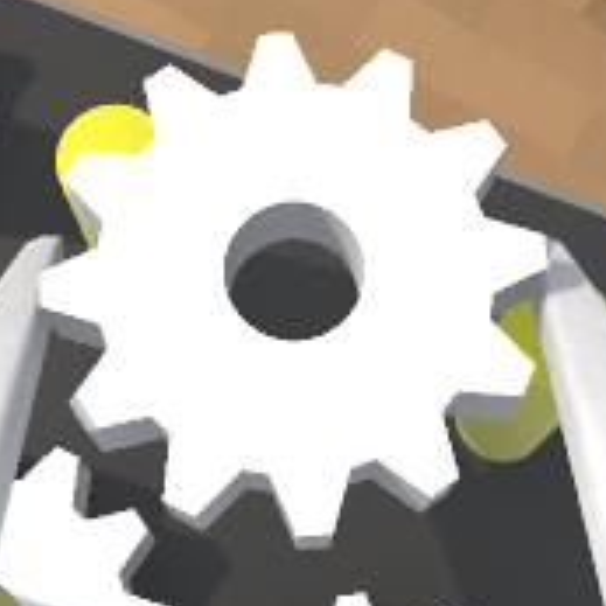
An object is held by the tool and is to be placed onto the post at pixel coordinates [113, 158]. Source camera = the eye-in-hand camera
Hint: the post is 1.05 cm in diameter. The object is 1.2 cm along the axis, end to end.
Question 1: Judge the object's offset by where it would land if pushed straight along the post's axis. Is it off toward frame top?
No
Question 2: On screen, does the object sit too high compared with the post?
No
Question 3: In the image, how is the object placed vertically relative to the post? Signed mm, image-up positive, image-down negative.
-14.2 mm
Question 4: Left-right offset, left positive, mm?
-16.6 mm
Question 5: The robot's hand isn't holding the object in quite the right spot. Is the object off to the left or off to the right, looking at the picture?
It's off to the right.
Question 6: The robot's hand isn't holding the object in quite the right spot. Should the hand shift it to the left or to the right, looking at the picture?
It should shift it to the left.
